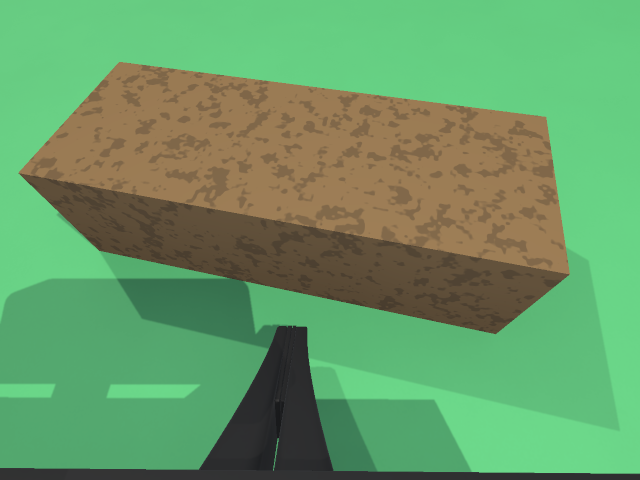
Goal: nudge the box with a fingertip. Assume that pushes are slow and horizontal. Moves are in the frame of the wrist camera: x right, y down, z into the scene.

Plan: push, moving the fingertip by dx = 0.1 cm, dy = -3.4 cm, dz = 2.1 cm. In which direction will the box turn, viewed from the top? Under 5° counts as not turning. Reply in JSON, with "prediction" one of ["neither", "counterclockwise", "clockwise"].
{"prediction": "neither"}

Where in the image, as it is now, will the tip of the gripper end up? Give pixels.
[299, 228]

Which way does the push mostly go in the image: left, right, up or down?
up

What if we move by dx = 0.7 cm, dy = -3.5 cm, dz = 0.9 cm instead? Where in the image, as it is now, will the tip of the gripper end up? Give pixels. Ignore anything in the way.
[318, 221]

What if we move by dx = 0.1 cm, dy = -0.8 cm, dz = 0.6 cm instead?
[298, 309]

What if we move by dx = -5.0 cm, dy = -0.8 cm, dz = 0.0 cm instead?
[123, 312]
